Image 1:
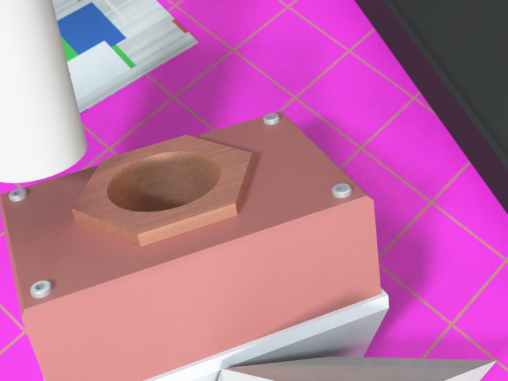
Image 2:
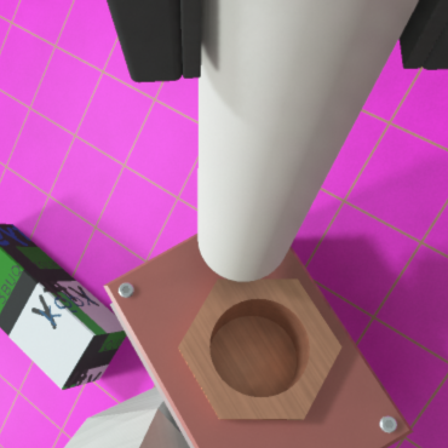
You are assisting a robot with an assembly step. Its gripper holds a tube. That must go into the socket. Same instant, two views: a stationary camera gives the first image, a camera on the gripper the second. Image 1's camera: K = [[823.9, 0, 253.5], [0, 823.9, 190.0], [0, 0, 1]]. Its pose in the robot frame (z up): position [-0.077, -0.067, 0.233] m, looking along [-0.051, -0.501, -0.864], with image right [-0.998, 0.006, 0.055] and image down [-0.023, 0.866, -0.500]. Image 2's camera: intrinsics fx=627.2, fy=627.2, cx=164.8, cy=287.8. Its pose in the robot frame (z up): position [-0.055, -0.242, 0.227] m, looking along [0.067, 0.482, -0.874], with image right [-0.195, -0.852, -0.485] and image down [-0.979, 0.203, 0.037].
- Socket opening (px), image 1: [164, 179]
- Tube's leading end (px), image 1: [34, 155]
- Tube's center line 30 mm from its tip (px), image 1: [2, 41]
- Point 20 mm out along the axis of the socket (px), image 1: [147, 108]
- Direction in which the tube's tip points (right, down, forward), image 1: [0.11, 0.85, 0.52]
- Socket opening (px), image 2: [259, 347]
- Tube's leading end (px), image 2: [243, 237]
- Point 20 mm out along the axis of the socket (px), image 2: [266, 335]
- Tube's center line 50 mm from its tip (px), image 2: [260, 168]
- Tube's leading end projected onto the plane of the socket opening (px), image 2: [240, 249]
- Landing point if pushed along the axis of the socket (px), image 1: [47, 194]
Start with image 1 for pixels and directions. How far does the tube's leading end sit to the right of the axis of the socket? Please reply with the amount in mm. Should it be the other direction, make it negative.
-29
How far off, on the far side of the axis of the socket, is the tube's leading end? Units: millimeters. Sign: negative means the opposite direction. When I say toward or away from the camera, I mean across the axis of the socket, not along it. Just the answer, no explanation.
9
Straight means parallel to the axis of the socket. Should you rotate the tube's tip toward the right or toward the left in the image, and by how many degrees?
Toward the right, 2°
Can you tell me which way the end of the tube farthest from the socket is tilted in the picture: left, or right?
Right
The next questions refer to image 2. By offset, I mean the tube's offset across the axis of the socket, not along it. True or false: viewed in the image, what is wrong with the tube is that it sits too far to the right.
False
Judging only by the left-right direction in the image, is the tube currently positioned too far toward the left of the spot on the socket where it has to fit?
Yes
